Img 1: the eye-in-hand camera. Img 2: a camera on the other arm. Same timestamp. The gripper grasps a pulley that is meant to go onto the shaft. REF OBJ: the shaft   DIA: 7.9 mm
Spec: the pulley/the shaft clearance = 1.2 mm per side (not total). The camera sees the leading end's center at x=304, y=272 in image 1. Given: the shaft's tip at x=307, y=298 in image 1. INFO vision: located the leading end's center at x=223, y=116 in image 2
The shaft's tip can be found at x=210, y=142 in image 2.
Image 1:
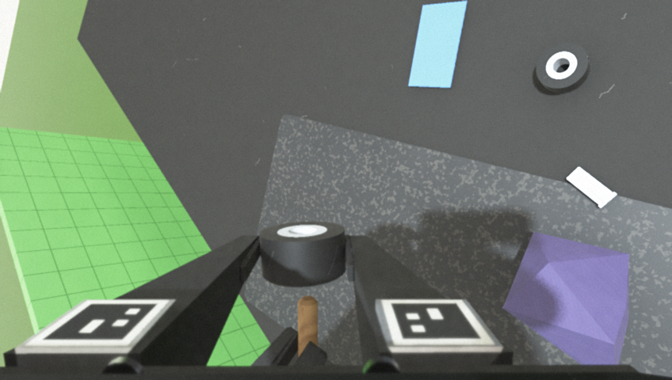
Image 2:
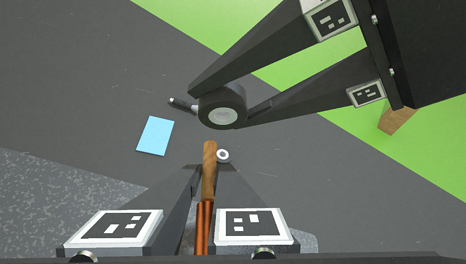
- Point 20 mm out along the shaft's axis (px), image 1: x=307, y=249
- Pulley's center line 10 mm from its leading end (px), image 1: x=303, y=245
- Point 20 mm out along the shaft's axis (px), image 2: x=211, y=116
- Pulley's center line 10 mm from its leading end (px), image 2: x=222, y=104
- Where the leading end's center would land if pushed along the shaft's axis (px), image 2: x=223, y=135
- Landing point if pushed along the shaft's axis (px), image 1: x=304, y=308

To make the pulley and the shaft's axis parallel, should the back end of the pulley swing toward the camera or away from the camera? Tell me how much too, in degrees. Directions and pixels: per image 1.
0.3° away

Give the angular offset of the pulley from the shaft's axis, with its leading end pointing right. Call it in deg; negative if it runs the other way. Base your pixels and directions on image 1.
2.5

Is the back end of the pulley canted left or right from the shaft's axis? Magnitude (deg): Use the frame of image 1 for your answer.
2.5° left

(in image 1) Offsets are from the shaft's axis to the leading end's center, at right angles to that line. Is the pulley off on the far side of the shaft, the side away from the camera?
No

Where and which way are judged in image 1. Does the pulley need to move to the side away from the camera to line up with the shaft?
Yes
